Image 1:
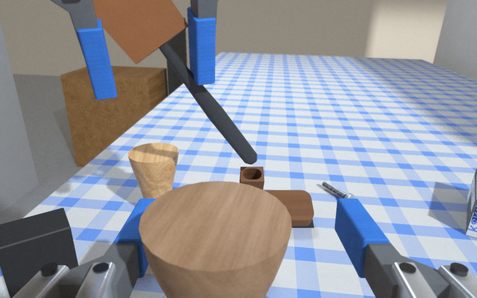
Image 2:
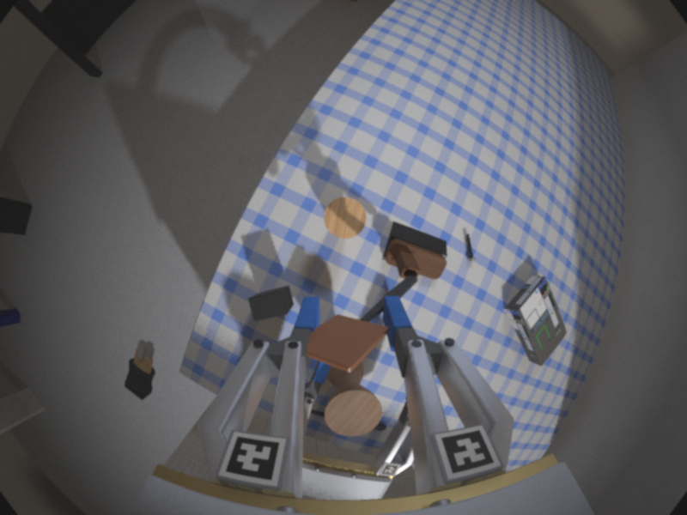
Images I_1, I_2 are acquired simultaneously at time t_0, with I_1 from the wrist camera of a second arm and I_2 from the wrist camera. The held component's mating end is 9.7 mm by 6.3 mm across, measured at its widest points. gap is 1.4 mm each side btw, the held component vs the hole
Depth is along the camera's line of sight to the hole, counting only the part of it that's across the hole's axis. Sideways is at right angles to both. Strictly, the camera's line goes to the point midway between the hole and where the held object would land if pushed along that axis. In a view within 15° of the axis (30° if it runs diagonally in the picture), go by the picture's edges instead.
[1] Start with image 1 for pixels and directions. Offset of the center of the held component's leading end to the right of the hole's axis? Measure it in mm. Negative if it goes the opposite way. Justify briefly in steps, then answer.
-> Leading end at (253, 161), hole at (252, 173)
Gap along the axis ≈ 11.1 mm
Pushed straight in, it lands at (252, 171)
Its miss has a component of 0.5 px to the left
Scale that way ≈ 1.51 px/mm
Offset = 0.5 / 1.51 = 0.3 mm
=> -0.3

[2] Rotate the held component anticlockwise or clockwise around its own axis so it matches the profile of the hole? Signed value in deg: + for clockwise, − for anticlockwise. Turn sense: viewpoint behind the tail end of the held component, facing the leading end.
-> 21

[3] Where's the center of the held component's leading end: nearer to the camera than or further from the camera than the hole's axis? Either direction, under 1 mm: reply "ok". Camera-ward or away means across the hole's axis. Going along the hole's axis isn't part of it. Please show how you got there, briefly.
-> Image 1: leading end at (253, 161), hole at (252, 173)
Image 2: leading end at (413, 278), hole at (410, 274)
Let g be the gap along the axis, d the offset away from image 1's camera, and s the offset to the right in image 1
s ≈ -0.3 mm
In image 1 it looks 8.1 mm out along the axis: 0.59 g + 0.81 d = 8.1
In image 2 it looks 4.2 mm out along the axis: 0.49 g - 0.56 d + 0.67 s = 4.2
Solving: g = 11.1 mm, d = 1.9 mm
=> Further

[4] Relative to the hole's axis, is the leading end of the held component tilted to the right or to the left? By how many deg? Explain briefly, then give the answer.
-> Leading end at (253, 161)
50 mm back along its center line: (213, 109)
If it were straight, that would be at (259, 103)
The difference has a component of 46.0 px to the left
At about 1.86 px/mm, that's 46.0 / 1.86 = 24.7 mm
Its tail end leans asin(24.7 / 50) = 30° that way, so its leading end points to the right
=> Right, 30°
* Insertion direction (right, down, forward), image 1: [-0.03, 0.65, 0.76]
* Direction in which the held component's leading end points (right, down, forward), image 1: [0.47, 0.59, 0.66]
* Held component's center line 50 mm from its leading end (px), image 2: (393, 296)
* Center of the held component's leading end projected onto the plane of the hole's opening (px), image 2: (411, 272)
